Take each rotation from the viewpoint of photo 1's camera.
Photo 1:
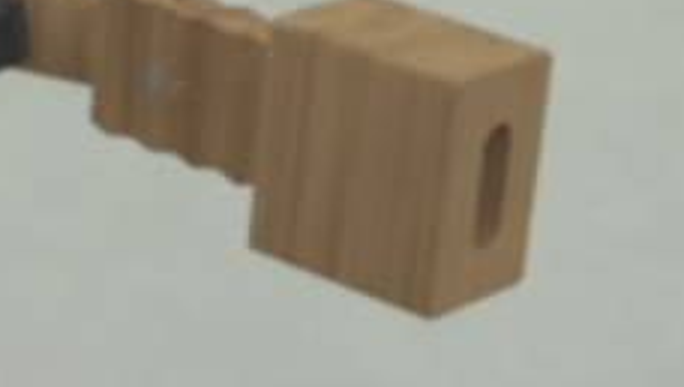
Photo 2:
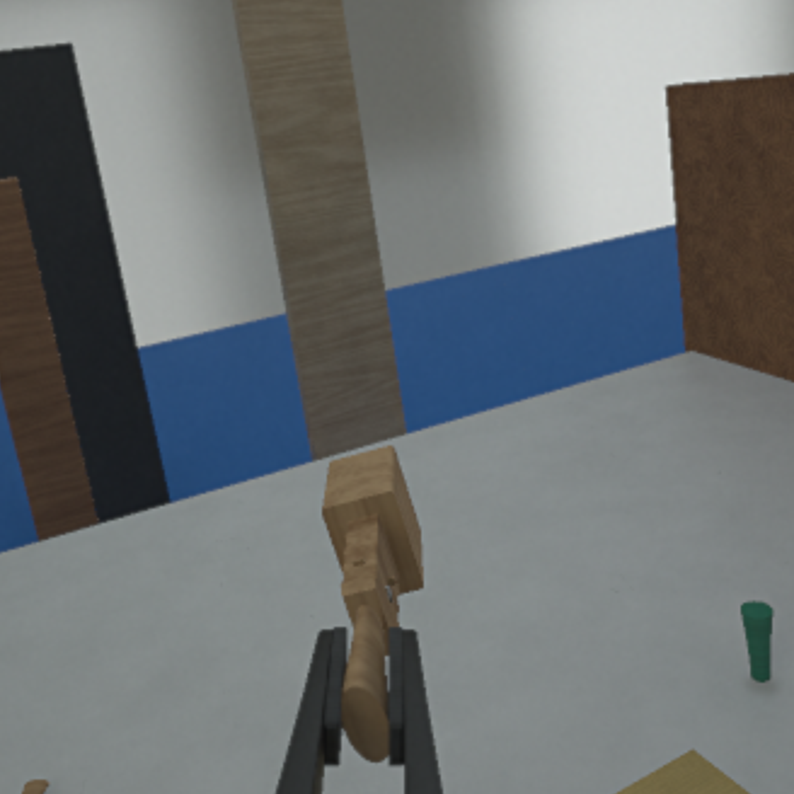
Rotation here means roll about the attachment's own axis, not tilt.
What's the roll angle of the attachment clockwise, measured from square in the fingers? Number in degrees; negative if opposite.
16

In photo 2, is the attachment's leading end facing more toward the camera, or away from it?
away

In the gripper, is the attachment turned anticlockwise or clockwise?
clockwise
